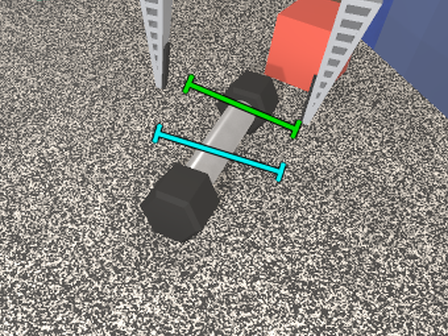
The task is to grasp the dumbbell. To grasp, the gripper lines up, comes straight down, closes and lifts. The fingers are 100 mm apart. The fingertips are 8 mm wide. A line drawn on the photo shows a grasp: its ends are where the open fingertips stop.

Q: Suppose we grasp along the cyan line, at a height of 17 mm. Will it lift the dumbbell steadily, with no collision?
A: Yes.
